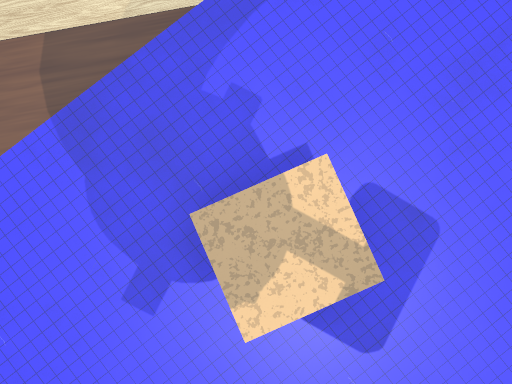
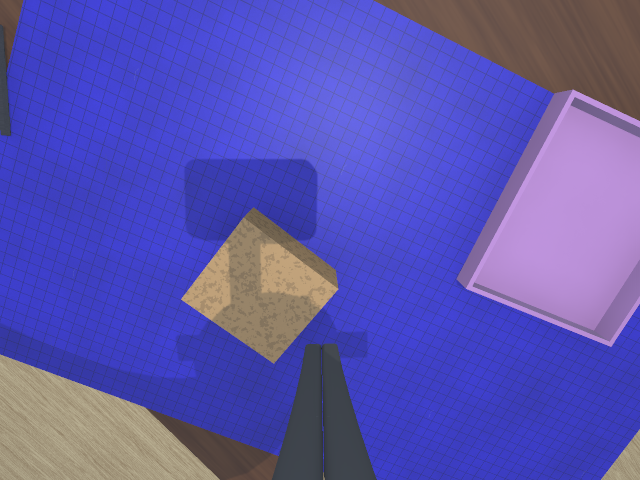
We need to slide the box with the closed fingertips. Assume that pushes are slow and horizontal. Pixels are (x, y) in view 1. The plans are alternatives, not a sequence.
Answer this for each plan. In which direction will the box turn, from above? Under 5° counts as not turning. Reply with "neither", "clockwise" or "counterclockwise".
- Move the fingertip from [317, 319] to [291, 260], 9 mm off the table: neither
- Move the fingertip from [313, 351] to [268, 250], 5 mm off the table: clockwise
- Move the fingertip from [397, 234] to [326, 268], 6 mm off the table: clockwise
